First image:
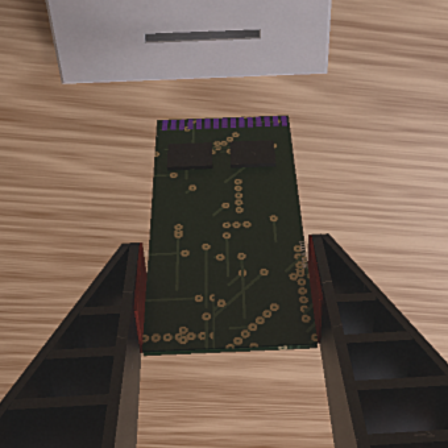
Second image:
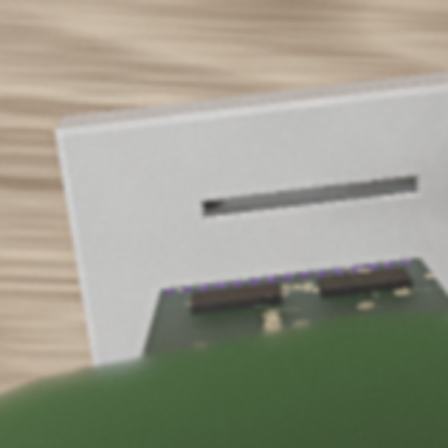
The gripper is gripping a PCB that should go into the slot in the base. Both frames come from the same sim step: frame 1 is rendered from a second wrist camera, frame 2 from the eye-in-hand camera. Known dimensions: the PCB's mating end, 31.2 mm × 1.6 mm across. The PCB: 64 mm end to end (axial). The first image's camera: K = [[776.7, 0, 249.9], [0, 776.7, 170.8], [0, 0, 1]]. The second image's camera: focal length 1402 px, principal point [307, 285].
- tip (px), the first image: [222, 119]
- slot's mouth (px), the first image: [202, 36]
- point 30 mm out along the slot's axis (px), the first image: [203, 94]
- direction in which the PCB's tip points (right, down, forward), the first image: [-0.05, -0.69, 0.72]
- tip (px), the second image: [291, 279]
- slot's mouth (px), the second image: [311, 197]
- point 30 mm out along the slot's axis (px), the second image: [324, 247]
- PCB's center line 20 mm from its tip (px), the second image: [298, 313]
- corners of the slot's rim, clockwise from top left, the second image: [202, 201], [418, 176], [419, 192], [204, 218]
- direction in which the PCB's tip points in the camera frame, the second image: [-0.05, -0.19, 0.98]
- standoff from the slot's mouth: 41.7 mm
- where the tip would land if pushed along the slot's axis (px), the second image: [280, 202]
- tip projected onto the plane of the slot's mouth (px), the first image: [219, 34]
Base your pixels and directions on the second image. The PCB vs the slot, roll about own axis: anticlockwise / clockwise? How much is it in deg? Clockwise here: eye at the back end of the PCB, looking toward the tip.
0°
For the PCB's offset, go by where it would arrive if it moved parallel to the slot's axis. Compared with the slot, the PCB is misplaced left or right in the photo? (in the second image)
Left
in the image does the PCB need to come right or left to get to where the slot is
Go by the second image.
right
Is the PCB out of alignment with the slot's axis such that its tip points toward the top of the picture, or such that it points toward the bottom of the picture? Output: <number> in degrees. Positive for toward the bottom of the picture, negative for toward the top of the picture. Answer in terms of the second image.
5
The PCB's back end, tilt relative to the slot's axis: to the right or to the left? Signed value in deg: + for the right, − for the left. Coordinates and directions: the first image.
0
